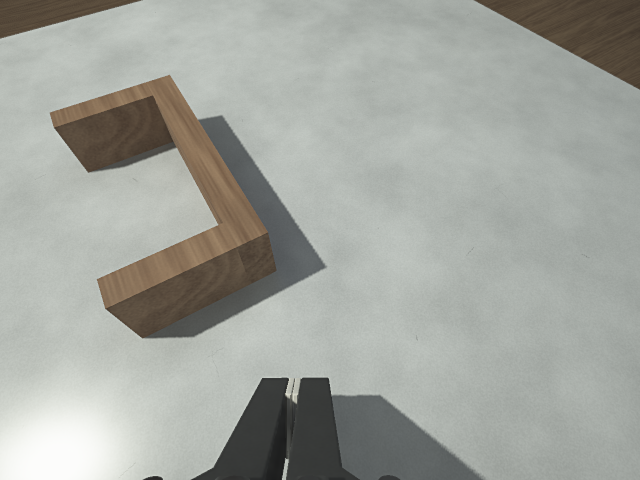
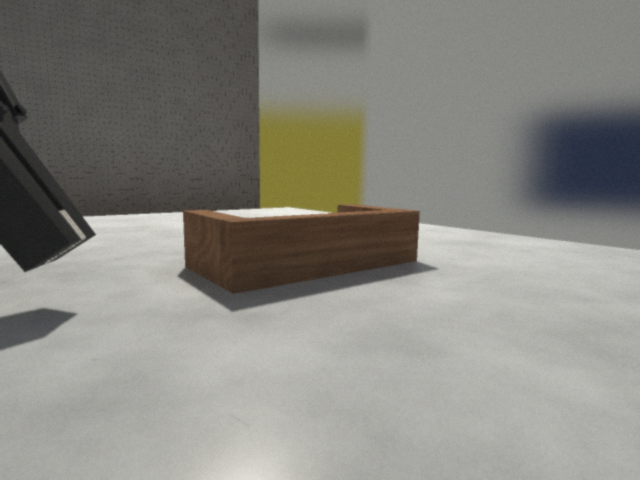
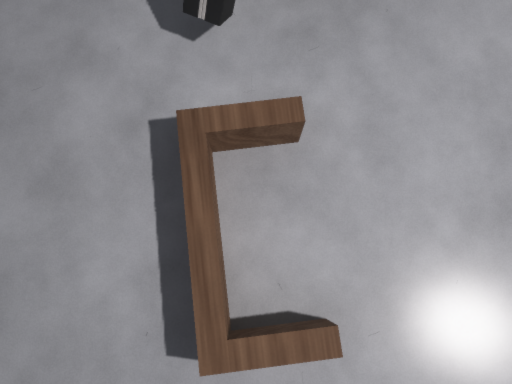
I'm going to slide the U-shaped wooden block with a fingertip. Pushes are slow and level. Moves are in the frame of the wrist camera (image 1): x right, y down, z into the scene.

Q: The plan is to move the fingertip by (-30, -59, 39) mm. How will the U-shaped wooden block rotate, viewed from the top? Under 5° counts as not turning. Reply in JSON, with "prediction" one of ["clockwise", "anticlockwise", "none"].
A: {"prediction": "none"}

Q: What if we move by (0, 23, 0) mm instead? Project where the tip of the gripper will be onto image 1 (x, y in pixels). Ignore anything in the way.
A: (295, 473)

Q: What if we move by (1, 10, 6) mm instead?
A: (300, 426)

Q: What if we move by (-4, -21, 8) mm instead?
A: (285, 341)
